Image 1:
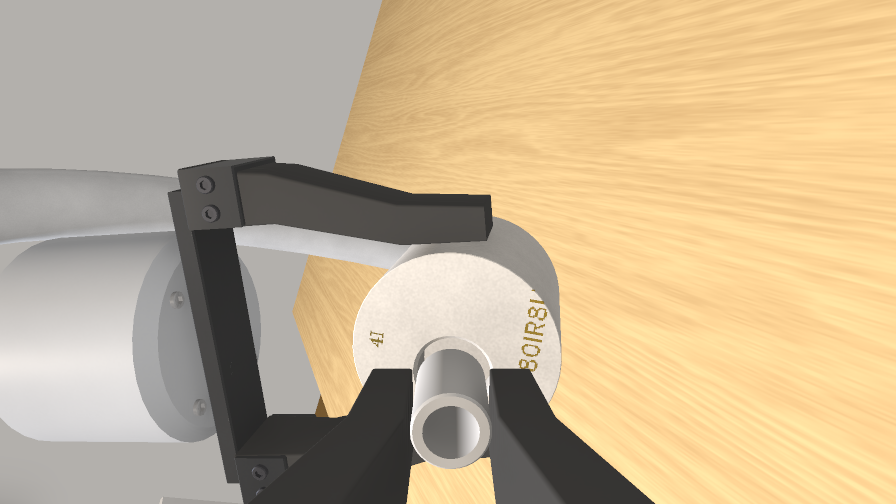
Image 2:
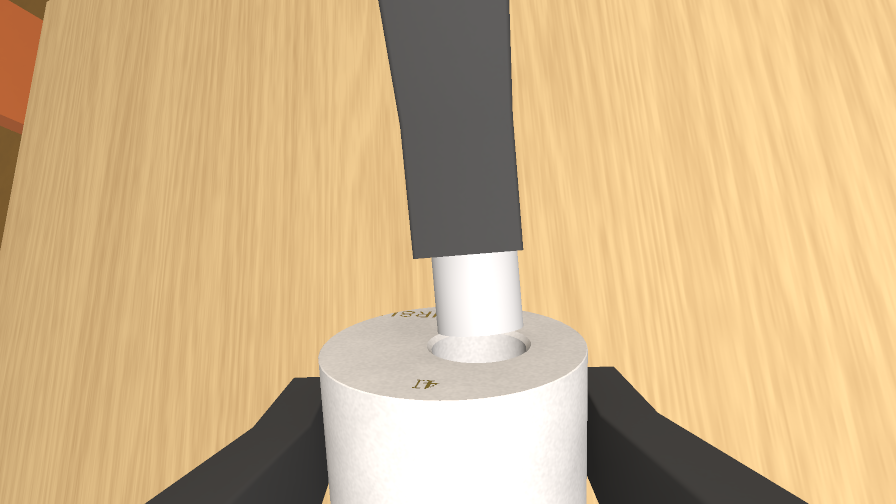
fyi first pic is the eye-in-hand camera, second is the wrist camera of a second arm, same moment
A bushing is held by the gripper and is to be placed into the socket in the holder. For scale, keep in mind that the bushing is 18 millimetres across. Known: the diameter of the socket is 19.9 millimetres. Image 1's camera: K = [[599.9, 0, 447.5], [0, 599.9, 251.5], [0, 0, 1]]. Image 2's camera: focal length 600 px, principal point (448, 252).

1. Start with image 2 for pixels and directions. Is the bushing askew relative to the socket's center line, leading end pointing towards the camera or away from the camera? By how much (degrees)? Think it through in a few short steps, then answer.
If it were straight, the bushing would be seen about 71° from end-on
It's seen about 81° from end-on
Its tail end leans 81 - 71 = 10° away from the camera, so its leading end points towards the camera
So: towards, 10 deg
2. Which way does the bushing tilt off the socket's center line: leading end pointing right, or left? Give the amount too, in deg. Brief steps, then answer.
Leading end at (480, 328)
10 mm back along its center line: (476, 281)
If it were straight, that would be at (479, 282)
The difference has a component of 2.6 px left
At about 4.82 px/mm, that's 2.6 / 4.82 = 0.5 mm
Its tail end leans asin(0.5 / 10) = 3° that way, so its leading end points right
So: right, 3 deg
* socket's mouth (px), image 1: (453, 374)
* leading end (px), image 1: (450, 381)
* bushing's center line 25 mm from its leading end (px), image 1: (451, 427)
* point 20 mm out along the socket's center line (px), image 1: (439, 412)
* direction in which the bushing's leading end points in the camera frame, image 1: [0.00, -0.19, 0.98]
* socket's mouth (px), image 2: (478, 343)
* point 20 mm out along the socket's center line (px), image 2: (475, 250)
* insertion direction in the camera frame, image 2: [0.04, 0.98, 0.20]
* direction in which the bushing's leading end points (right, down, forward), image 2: [0.08, 1.00, 0.03]
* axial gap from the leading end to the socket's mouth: 3.3 mm
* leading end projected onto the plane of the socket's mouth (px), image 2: (480, 343)
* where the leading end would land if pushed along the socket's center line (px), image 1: (452, 375)
